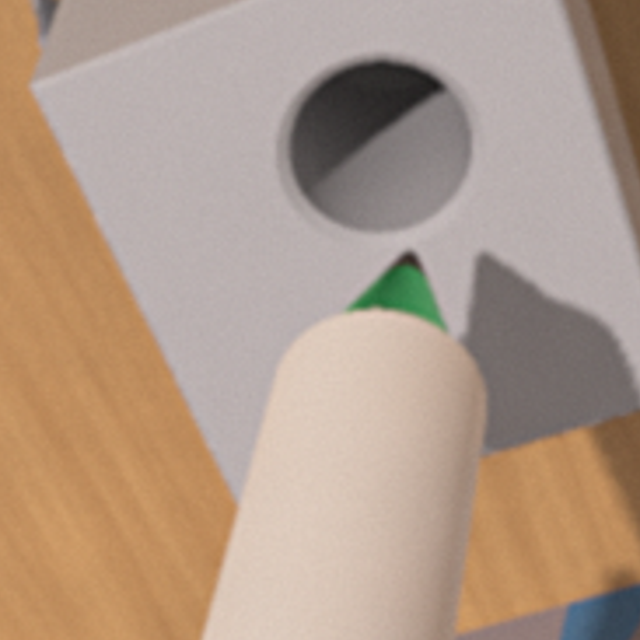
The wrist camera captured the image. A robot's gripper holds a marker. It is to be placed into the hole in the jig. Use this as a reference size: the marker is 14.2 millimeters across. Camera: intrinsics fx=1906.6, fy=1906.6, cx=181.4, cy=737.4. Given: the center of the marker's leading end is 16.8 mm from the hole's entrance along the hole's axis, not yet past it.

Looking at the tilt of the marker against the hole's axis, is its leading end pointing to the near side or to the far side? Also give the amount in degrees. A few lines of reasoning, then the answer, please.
If it were straight, the marker would be seen about 28° from end-on
It's seen about 31° from end-on
Its rear end leans 31 - 28 = 3° to the far side, so its leading end points to the near side
=> near side, 3 degrees
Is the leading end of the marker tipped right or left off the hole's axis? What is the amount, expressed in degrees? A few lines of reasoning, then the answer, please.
Leading end at (409, 258)
30 mm back along its center line: (356, 510)
If it were straight, that would be at (404, 496)
The difference has a component of 47.9 px left
At about 16.24 px/mm, that's 47.9 / 16.24 = 2.9 mm
Its rear end leans asin(2.9 / 30) = 6° that way, so its leading end points right
=> right, 6 degrees
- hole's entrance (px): (379, 154)
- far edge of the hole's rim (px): (377, 238)
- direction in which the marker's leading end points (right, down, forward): [0.19, -0.70, 0.69]
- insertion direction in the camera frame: [0.10, -0.67, 0.73]
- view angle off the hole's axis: 25 degrees
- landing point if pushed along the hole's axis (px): (411, 155)
